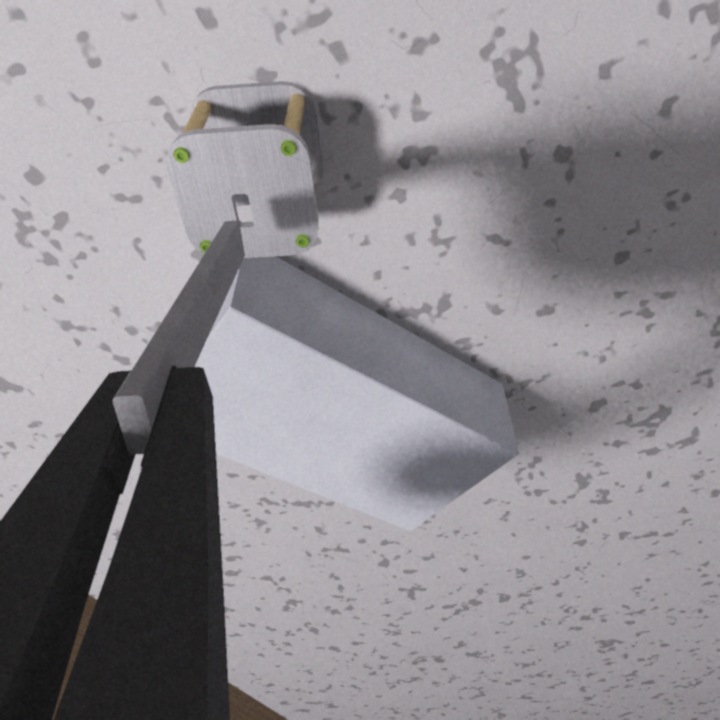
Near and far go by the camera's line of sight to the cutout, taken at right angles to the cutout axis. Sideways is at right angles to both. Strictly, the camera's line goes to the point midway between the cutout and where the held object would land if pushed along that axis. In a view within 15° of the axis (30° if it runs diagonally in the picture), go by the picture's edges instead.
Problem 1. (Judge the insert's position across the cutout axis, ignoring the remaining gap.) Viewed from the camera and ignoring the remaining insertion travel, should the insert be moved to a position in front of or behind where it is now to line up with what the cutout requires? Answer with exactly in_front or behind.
behind

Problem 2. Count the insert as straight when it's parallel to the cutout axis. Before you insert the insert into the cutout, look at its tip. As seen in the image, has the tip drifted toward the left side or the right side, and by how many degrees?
The right side, 4 degrees

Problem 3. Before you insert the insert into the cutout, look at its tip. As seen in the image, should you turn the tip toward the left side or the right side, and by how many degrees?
The left side, 4 degrees

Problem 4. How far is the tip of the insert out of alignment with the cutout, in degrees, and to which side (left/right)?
4 degrees, right

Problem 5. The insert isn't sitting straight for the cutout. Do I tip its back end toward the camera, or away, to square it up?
Away
